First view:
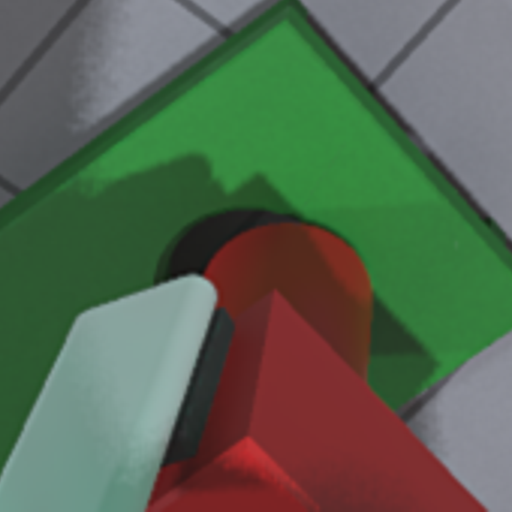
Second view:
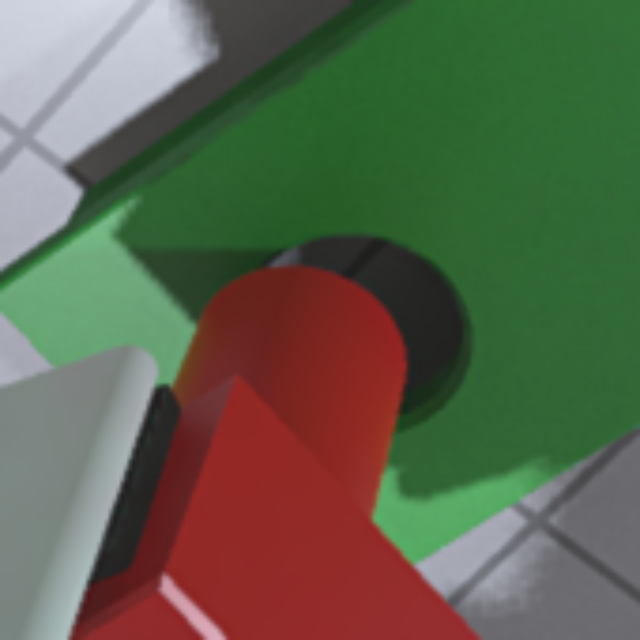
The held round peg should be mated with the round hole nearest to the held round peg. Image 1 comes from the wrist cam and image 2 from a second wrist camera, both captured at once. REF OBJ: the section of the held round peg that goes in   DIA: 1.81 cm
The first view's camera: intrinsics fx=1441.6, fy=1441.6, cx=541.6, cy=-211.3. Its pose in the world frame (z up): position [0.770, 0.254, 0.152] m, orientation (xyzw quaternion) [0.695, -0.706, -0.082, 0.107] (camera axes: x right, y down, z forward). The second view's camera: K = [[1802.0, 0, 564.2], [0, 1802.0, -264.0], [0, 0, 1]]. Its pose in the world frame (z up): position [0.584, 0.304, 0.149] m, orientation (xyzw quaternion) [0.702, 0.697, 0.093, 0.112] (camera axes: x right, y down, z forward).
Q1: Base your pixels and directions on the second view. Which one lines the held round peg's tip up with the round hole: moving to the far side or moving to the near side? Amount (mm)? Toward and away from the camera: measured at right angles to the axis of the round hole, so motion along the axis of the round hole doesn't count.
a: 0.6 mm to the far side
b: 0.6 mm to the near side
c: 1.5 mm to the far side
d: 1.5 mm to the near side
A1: d
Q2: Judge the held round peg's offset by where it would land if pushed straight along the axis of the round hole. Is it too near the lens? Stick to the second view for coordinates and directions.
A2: No
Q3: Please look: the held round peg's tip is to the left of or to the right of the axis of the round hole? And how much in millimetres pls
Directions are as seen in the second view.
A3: Left, 3.9 mm
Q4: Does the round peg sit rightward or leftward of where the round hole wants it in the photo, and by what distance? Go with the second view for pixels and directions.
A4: Leftward, 3.9 mm
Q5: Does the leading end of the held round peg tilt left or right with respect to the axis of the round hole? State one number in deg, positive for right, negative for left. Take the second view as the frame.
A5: +2
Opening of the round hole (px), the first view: (250, 291)
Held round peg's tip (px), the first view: (286, 299)
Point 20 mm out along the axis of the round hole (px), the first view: (217, 418)
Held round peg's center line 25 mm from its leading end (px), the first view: (259, 465)
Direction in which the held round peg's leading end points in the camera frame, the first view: [-0.07, -0.25, 0.96]
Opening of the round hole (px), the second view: (352, 337)
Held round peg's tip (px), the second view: (299, 358)
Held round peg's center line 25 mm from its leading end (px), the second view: (229, 578)
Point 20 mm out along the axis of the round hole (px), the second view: (315, 498)
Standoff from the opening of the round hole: 2.4 mm
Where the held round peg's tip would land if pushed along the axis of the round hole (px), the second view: (304, 341)
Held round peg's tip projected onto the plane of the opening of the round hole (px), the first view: (289, 286)
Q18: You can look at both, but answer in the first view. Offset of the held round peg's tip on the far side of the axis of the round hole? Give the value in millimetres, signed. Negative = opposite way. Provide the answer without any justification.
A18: -1.5
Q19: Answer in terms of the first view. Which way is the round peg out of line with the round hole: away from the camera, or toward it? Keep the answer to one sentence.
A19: It is out of line toward the camera.
